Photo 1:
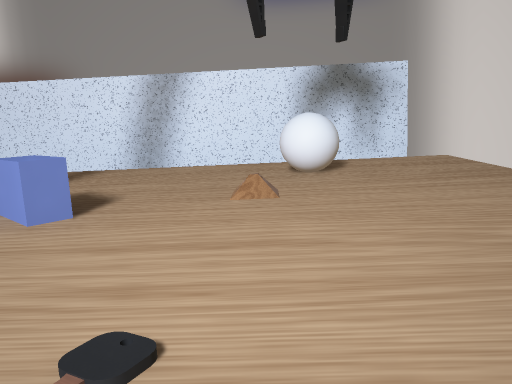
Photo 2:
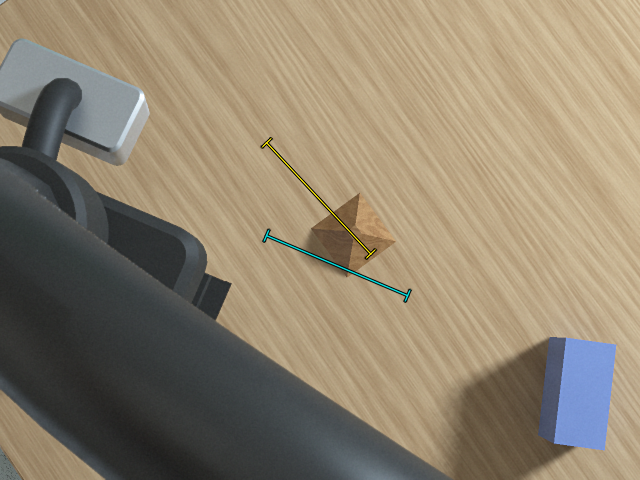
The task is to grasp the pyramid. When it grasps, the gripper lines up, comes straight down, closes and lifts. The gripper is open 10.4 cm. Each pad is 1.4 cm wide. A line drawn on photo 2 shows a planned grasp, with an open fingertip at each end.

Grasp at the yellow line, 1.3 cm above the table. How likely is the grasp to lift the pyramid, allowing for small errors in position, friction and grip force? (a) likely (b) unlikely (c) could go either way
b
